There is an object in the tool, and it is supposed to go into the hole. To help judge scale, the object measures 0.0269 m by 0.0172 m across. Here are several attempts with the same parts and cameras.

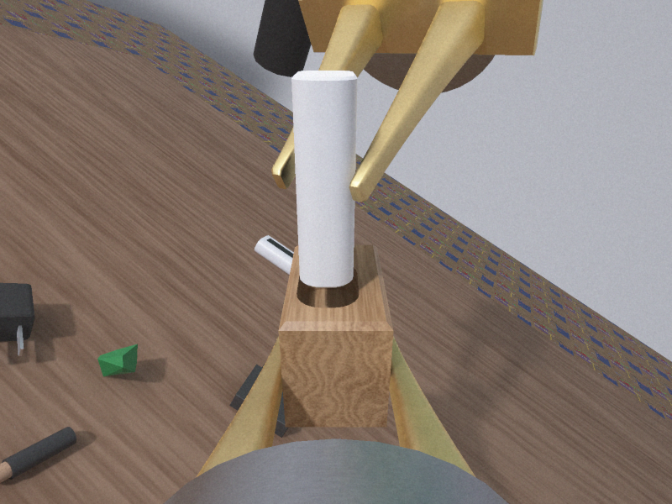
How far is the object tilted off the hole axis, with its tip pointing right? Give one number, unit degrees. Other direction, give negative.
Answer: 0

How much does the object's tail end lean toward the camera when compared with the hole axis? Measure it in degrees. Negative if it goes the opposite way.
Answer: 0
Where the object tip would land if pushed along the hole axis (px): (327, 281)

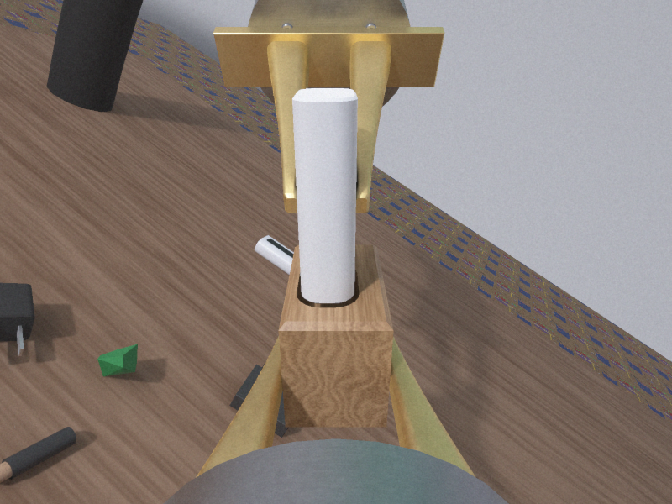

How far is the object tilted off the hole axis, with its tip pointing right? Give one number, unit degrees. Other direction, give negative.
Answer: 0

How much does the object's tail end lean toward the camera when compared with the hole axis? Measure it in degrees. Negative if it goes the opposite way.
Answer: 0
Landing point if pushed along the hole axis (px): (328, 283)

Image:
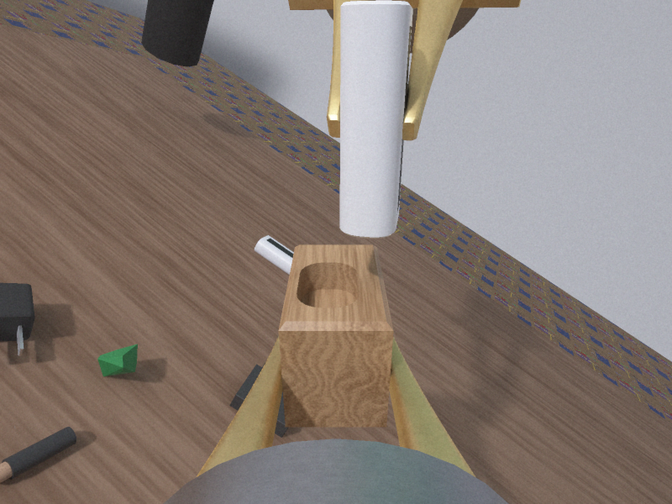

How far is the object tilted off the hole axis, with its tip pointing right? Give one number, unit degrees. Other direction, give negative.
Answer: 0

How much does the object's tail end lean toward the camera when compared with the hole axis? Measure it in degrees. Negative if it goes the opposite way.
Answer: 0
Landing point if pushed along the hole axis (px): (368, 279)

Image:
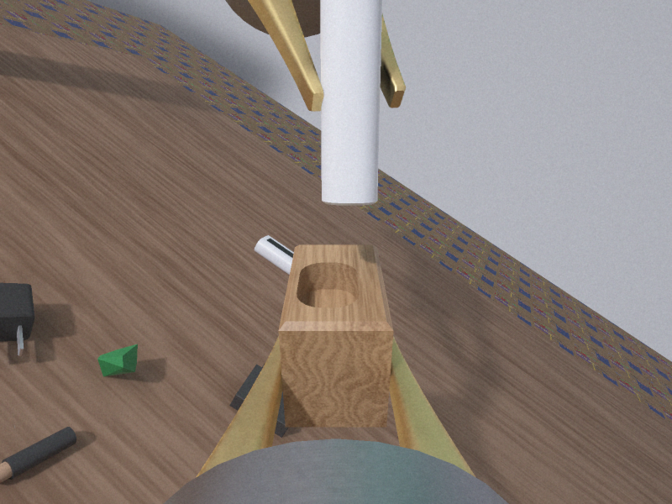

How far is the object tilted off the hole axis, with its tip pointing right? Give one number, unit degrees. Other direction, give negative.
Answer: 0

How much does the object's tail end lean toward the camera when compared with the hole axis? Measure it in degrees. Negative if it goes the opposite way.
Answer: -12
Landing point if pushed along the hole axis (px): (348, 273)

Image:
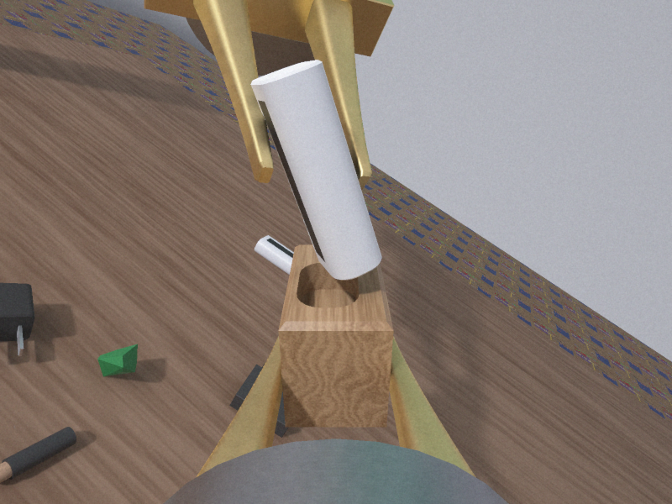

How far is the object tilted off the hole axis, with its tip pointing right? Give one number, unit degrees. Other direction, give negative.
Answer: 18

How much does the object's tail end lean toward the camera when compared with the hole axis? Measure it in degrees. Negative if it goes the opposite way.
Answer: 2
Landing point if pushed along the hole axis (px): (348, 281)

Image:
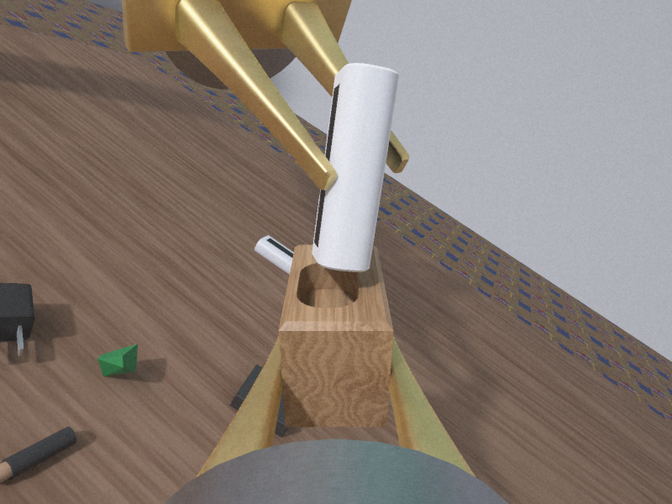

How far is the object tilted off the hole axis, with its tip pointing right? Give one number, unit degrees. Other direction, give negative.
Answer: -8

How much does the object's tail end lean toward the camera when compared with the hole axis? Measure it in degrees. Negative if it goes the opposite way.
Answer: -16
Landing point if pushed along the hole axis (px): (339, 278)
